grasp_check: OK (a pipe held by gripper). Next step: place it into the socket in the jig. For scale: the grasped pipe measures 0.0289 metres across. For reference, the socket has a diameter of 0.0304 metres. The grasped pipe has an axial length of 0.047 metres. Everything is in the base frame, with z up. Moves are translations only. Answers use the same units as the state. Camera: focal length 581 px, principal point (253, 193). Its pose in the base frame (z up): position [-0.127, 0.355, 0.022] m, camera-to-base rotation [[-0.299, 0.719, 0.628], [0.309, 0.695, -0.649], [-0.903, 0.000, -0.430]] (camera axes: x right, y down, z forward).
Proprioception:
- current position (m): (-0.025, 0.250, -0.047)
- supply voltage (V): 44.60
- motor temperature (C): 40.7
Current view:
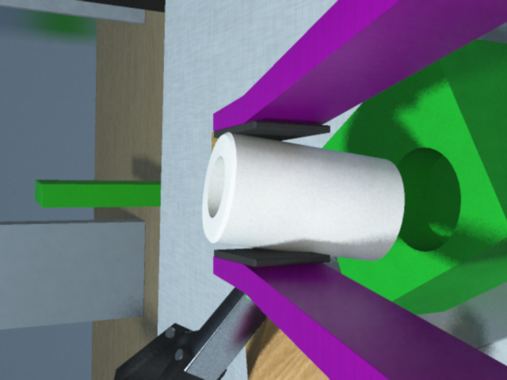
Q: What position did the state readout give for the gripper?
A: (-0.025, 0.250, -0.047)
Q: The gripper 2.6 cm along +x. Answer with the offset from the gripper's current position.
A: (0.026, 0.000, 0.000)
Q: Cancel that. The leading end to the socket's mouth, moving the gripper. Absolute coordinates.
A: (-0.028, 0.249, -0.063)
